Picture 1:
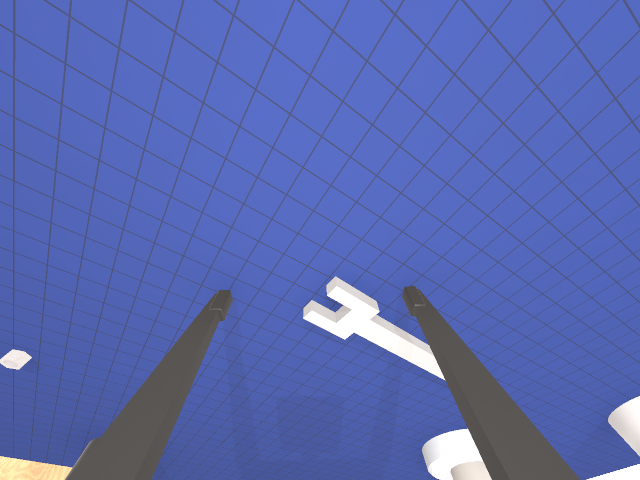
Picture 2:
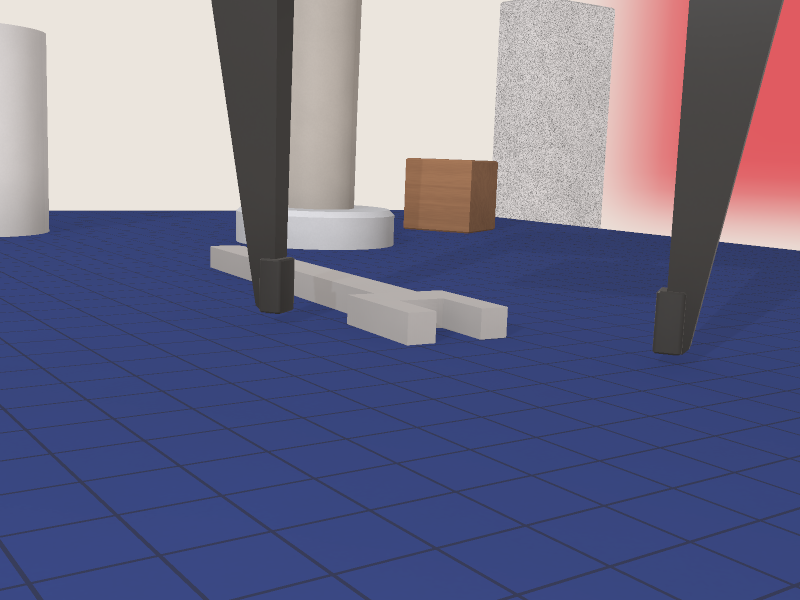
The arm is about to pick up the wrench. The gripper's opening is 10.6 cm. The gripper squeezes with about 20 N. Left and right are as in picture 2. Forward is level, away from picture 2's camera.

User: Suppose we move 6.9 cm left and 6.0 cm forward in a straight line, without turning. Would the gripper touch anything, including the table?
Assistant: Yes.
